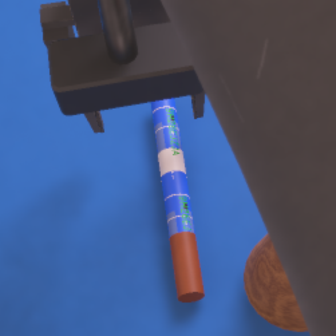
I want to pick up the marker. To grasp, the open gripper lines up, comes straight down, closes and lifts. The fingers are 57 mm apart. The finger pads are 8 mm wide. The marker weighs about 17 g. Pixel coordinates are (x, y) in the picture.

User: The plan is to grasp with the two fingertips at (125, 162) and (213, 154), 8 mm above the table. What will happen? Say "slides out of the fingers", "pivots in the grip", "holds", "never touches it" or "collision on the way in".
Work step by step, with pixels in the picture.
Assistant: Way in: clear.
The fingers overlap it by 8 mm from their tips.
Width at the pads: 15 mm
Once gripped, the pads press on it about 5° from head-on.
Weight: about 17 g
Center of mass: (176, 195), 27 mm horizontally from the middle of where it's gripped
The pads can hold that.
Answer: holds
